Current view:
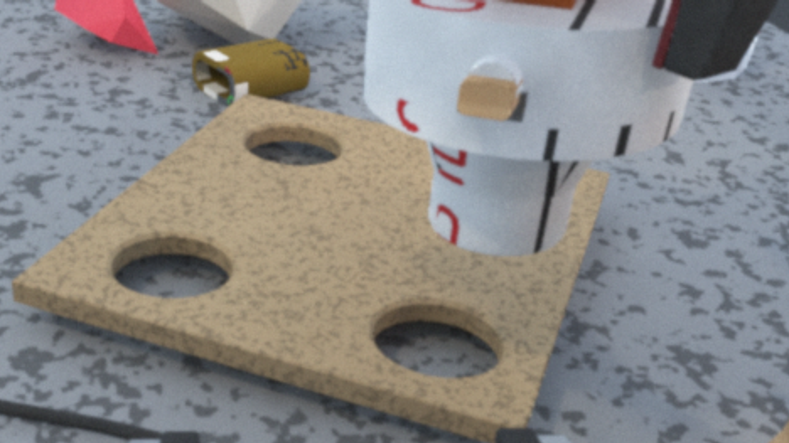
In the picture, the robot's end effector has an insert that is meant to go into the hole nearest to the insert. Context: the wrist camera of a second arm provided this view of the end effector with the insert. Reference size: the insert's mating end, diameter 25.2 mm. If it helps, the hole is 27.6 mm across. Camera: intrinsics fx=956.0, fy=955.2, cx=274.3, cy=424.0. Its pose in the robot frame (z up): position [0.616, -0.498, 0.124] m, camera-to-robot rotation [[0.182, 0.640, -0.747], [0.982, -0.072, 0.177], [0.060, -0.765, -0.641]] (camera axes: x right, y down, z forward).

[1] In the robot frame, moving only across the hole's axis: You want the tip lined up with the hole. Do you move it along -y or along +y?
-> -y
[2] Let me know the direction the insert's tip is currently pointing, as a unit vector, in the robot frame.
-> [0.04, 0.03, -1.00]
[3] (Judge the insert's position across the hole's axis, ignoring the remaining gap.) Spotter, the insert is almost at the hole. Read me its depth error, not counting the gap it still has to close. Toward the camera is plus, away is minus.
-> +4.2 mm
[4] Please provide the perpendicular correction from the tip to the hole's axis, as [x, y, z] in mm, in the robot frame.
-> [-6.5, -3.9, 0.0]
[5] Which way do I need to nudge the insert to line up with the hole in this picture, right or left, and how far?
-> Left, 6.3 mm
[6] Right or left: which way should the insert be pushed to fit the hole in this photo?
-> It should be pushed to the left.
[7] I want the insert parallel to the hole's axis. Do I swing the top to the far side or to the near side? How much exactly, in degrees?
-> Near side, 1.3 degrees
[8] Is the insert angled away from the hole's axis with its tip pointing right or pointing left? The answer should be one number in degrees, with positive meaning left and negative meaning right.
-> -2.8
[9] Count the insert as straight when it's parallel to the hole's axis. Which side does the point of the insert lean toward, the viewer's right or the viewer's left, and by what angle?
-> The viewer's right, 2.8°
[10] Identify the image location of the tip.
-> x=495, y=225
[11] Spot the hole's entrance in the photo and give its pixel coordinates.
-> x=438, y=335
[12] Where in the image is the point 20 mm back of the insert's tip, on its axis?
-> x=514, y=120
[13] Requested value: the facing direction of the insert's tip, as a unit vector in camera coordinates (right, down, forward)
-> [-0.02, 0.79, 0.61]
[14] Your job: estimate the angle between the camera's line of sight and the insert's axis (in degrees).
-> 64.8 degrees
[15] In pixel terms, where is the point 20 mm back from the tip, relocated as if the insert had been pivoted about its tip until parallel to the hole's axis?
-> x=519, y=121
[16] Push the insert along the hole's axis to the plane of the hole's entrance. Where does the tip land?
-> x=466, y=352
